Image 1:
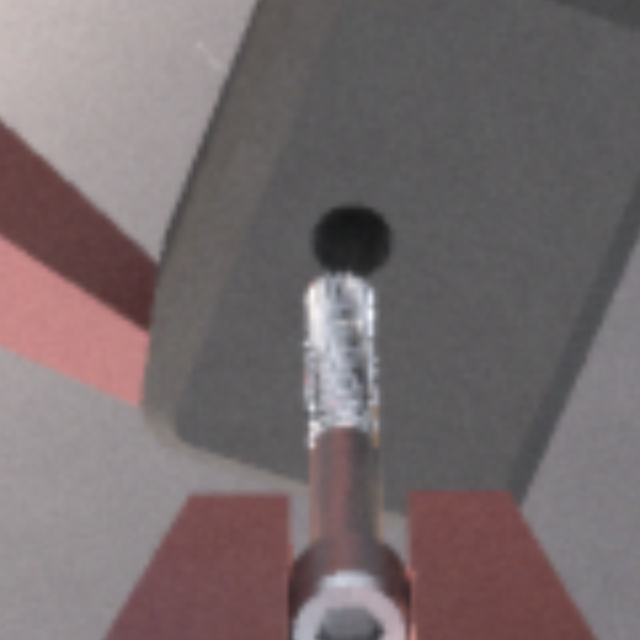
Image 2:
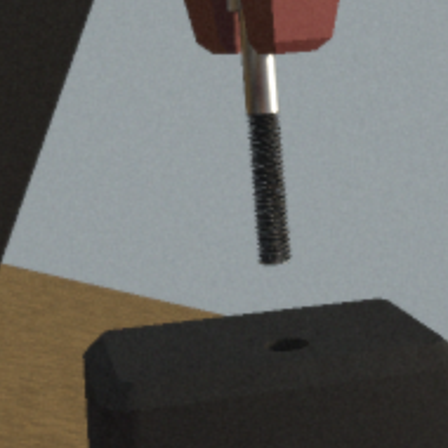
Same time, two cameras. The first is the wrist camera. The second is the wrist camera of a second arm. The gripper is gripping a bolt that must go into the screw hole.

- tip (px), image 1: (338, 300)
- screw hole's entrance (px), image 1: (352, 241)
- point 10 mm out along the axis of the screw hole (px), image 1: (351, 322)
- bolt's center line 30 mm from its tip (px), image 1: (348, 599)
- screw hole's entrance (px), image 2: (286, 344)
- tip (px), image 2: (275, 261)
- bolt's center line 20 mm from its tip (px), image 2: (261, 87)
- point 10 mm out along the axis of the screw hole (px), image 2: (281, 259)
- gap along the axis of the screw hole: 10.1 mm
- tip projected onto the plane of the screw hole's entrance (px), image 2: (279, 348)
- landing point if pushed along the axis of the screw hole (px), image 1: (339, 220)

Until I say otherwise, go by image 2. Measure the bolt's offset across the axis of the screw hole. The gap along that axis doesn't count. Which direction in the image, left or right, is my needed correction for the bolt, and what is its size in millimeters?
Right, 0.8 mm

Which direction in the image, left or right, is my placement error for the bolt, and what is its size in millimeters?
Left, 0.8 mm

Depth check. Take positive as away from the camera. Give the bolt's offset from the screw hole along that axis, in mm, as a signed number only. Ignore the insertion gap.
-1.5

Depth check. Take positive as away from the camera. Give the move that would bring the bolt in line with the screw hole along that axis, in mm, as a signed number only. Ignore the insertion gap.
+1.5

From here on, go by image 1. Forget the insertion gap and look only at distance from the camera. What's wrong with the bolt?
Too close to the camera.

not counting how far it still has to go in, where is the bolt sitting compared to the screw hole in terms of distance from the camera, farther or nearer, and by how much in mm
nearer, 1.5 mm

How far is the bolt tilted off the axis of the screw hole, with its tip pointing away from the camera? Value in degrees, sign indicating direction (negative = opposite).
1
